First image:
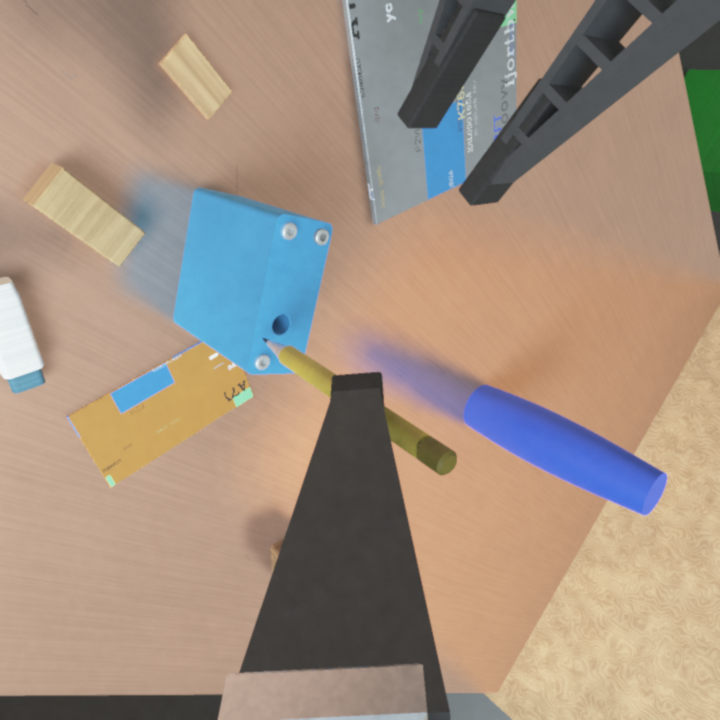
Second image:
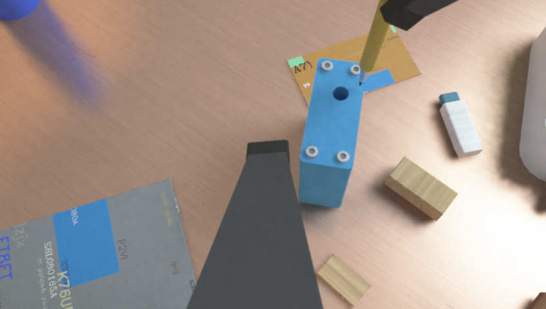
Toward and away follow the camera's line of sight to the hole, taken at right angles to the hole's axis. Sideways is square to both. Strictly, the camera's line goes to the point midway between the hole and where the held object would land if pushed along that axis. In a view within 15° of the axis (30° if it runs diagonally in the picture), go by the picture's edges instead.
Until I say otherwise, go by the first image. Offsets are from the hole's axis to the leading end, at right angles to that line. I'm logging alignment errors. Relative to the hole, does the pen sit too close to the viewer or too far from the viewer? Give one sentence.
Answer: It sits too close to the viewer.
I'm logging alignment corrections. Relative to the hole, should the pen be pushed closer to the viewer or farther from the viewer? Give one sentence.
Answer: It should be pushed farther from the viewer.
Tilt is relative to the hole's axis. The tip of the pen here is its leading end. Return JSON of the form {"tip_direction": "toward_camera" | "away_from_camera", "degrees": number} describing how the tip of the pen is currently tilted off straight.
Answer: {"tip_direction": "away_from_camera", "degrees": 3}
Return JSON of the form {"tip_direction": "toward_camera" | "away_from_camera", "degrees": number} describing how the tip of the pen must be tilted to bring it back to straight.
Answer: {"tip_direction": "toward_camera", "degrees": 3}
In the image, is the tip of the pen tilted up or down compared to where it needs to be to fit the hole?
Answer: up
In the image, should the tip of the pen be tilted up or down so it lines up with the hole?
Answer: down
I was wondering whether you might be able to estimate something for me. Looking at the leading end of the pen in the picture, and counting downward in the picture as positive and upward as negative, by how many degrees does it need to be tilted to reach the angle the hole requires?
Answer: +2°
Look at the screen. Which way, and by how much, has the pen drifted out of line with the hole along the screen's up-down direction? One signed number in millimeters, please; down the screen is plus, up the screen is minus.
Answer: +8 mm
